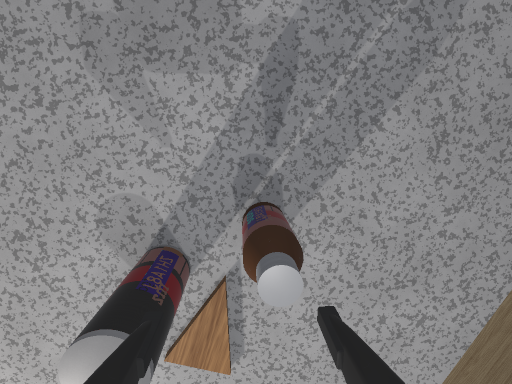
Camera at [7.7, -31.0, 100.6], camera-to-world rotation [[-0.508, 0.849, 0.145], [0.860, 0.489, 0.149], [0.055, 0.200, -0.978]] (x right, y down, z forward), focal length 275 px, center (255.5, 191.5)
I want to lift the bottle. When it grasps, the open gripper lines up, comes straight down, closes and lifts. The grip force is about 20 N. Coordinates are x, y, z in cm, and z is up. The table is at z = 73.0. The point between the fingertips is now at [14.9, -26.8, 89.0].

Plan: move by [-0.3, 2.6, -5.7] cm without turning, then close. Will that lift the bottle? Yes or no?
Yes
